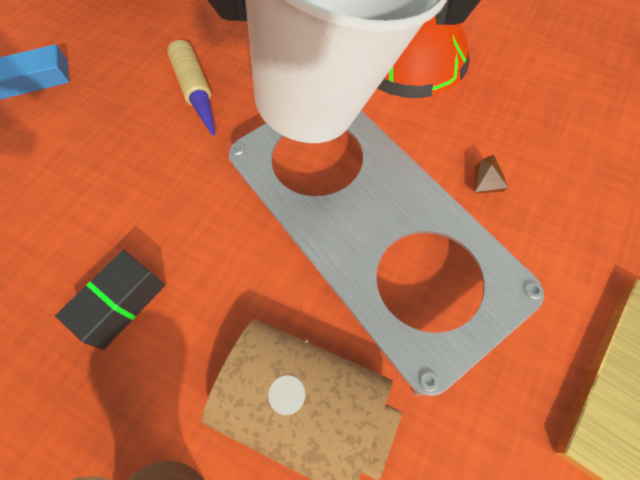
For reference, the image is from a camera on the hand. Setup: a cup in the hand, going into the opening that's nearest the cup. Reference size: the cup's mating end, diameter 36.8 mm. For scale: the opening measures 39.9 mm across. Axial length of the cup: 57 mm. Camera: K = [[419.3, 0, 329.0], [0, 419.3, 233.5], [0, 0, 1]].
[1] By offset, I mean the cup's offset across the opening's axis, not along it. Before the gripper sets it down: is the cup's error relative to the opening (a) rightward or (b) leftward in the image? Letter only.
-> b
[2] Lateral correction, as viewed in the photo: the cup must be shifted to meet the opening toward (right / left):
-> Right
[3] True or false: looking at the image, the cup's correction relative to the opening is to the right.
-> True
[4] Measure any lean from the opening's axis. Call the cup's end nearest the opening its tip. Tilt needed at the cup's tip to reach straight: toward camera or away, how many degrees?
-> Toward, 3.1°
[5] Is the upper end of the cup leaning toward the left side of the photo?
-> No
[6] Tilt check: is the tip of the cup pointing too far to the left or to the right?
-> left
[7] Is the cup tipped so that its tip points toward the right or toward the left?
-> Its tip points toward the left.
